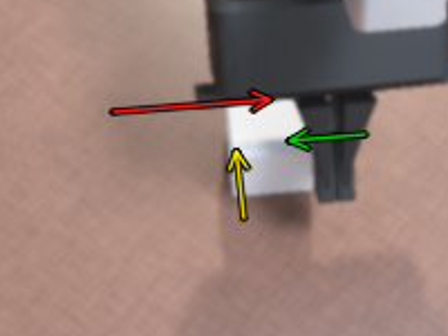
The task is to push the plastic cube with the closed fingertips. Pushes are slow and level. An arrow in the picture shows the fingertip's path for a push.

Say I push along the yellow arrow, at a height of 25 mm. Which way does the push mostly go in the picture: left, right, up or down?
up

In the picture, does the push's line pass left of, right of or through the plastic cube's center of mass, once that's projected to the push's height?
Left of it

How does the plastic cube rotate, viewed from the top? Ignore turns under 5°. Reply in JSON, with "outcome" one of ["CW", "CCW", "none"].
{"outcome": "CW"}
